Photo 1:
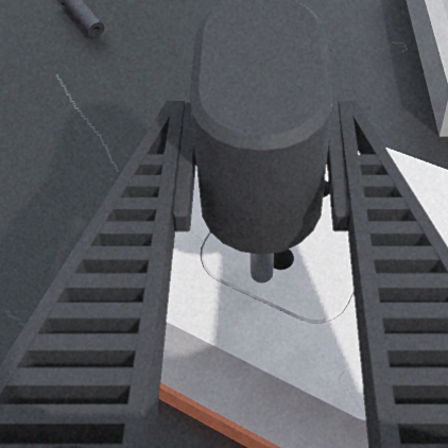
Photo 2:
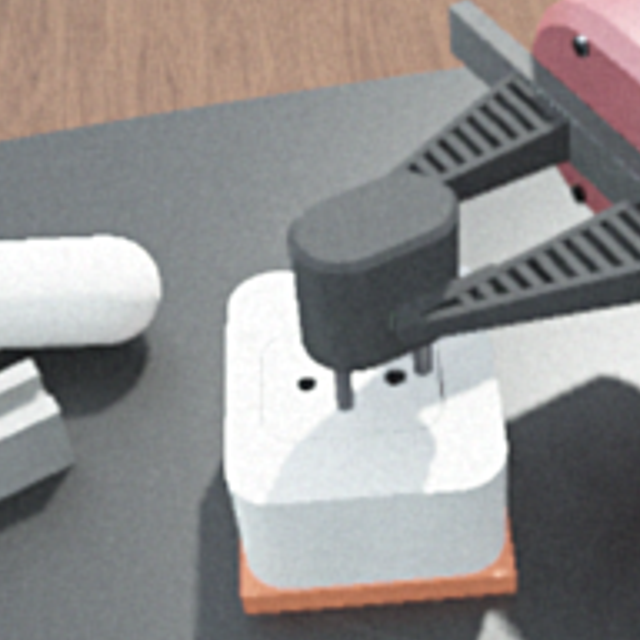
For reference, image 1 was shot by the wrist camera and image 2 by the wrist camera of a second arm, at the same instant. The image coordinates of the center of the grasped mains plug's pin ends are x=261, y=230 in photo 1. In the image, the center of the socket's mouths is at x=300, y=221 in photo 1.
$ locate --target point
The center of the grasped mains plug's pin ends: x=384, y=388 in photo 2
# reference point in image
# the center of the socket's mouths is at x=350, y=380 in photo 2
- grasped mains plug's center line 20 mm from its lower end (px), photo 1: x=261, y=169
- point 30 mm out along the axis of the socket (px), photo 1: x=305, y=123
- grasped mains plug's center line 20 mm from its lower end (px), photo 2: x=380, y=321
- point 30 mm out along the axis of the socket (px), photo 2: x=339, y=281
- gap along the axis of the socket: 2.7 mm
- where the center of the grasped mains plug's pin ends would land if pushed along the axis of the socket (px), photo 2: x=385, y=396
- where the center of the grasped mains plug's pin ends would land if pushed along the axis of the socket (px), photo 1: x=261, y=238

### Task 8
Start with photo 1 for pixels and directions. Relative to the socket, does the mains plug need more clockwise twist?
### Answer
Yes.

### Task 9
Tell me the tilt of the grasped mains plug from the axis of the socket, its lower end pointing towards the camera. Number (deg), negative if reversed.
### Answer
-1

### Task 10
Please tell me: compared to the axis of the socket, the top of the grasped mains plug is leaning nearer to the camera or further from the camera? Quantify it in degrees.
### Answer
1 degree nearer

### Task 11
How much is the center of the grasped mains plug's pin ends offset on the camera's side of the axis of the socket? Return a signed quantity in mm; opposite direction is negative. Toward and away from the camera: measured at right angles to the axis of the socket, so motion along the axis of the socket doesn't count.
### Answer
+4.2

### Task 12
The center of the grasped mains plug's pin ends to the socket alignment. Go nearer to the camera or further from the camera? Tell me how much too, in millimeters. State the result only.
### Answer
4.2 mm further
